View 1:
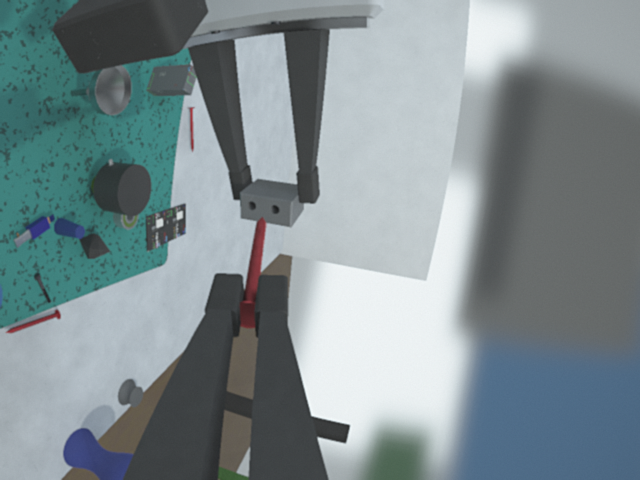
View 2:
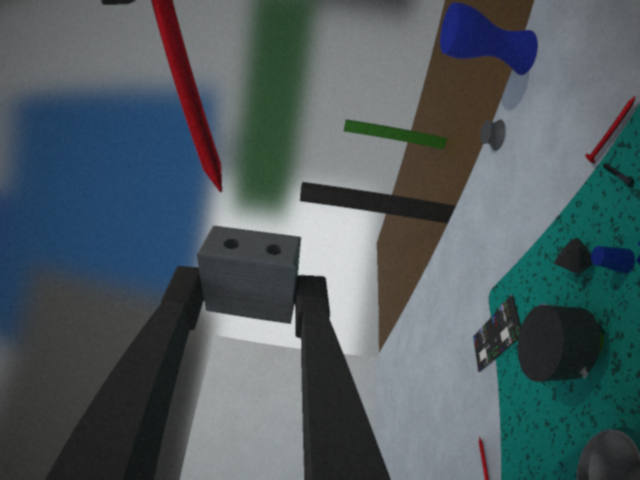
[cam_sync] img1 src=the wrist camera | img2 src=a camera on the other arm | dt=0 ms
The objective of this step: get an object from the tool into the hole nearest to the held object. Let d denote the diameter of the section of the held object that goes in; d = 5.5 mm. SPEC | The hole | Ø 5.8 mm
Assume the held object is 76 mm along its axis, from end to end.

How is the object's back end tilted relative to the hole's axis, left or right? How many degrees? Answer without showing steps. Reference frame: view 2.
16° left
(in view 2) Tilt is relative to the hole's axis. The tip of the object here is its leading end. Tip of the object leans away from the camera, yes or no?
No
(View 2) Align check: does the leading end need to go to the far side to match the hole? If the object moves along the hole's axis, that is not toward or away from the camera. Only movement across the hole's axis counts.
Yes
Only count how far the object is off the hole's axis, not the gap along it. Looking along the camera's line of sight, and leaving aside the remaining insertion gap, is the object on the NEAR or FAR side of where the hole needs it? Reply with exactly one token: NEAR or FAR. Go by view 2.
NEAR
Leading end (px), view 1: (262, 217)
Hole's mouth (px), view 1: (274, 209)
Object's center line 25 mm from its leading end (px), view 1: (258, 241)
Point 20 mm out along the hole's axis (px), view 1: (262, 223)
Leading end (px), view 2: (221, 192)
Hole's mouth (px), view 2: (231, 243)
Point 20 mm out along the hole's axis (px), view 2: (229, 192)
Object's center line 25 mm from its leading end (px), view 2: (193, 111)
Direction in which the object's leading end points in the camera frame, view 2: [0.19, 0.82, 0.54]
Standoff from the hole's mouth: 22.6 mm
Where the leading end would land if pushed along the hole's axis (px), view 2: (225, 252)
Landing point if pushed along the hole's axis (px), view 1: (276, 201)
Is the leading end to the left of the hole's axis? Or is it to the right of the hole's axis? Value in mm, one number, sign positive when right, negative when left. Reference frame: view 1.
+1.3
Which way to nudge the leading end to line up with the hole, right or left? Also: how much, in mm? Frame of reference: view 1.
1.3 mm left
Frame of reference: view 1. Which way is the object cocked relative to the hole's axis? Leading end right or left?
Left
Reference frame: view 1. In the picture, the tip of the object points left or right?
left
